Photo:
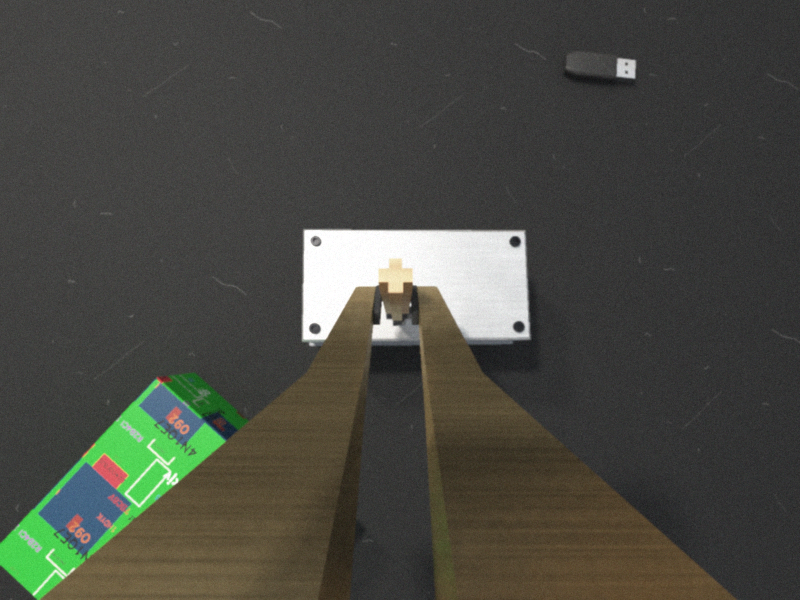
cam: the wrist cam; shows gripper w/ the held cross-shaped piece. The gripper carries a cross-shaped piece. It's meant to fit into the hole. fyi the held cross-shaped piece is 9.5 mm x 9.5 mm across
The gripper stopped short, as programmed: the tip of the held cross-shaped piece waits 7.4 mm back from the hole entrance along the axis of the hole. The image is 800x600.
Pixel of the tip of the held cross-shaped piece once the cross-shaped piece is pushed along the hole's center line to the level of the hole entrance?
(396, 310)

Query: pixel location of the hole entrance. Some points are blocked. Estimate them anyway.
(399, 313)

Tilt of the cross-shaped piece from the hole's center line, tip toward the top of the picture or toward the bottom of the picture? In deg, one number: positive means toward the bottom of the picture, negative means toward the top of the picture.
3

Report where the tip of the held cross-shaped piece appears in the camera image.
(397, 308)

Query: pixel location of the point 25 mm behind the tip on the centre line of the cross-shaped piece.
(396, 298)

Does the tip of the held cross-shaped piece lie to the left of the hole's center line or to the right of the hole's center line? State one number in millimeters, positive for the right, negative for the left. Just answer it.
-1

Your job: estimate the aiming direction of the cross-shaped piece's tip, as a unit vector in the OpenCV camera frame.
[0.00, 0.17, 0.99]

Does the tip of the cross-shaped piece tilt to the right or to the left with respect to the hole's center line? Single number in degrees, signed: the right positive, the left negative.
3

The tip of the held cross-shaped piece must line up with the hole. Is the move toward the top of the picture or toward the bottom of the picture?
down

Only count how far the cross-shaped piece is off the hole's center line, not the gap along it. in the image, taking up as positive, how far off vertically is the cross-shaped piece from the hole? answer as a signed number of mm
+1 mm

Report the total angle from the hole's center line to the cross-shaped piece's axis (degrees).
4
